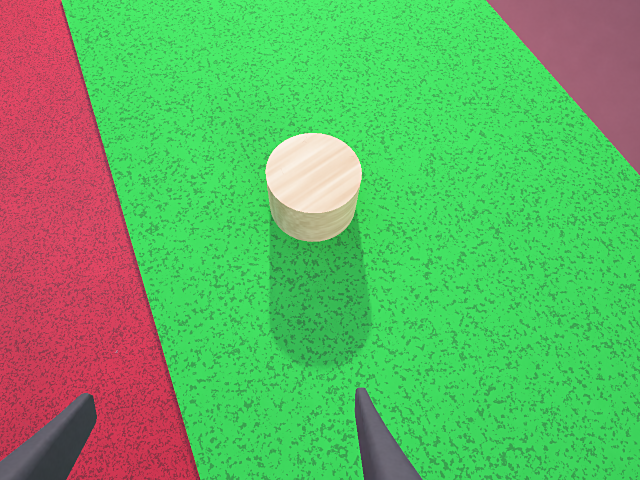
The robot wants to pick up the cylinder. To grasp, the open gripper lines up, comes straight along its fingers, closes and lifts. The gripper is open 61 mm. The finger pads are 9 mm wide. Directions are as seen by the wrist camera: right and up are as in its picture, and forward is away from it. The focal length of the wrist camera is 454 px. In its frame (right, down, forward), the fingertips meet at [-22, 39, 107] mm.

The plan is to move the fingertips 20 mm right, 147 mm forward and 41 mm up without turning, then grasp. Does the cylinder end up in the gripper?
No.

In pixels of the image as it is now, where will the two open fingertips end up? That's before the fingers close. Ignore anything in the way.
[261, 237] and [369, 236]

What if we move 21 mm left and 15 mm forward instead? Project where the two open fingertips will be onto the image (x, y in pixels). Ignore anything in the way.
[45, 385] and [274, 381]
